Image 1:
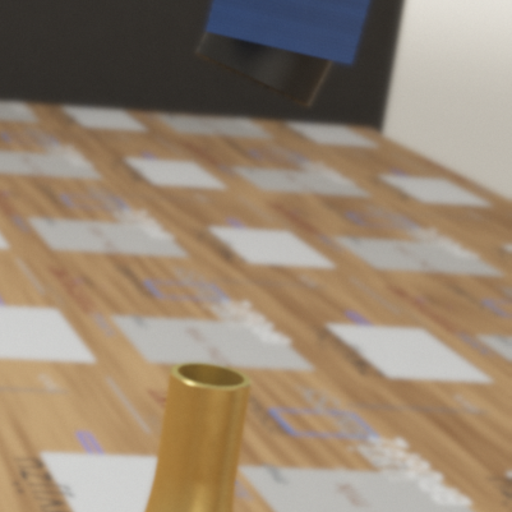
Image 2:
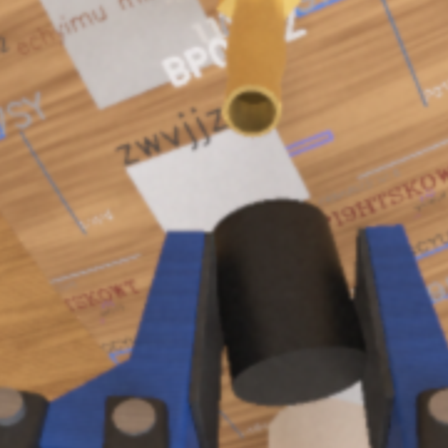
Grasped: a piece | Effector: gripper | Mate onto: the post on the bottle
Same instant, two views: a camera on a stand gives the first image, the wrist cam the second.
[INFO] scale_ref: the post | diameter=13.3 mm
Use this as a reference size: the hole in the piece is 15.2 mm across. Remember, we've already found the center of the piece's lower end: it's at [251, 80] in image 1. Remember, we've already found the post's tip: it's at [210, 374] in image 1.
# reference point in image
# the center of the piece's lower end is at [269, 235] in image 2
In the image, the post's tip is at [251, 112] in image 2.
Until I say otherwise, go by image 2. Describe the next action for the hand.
Swing the piece's tail end 10 degrees to the left and 17 degrees nearer to the camera, pivoting on its leading end. Move the piece 4.0 mm to the left and 1.1 mm further from the camera. Then push it straight on.
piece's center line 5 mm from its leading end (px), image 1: [266, 51]
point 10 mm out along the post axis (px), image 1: [219, 316]
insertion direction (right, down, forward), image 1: [-0.09, 0.96, 0.26]
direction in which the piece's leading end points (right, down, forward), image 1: [-0.42, 0.89, 0.17]
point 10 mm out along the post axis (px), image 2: [250, 132]
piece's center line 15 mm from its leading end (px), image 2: [287, 313]
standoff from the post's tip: 48.2 mm
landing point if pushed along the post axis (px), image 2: [270, 108]
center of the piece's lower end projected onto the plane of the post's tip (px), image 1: [207, 366]
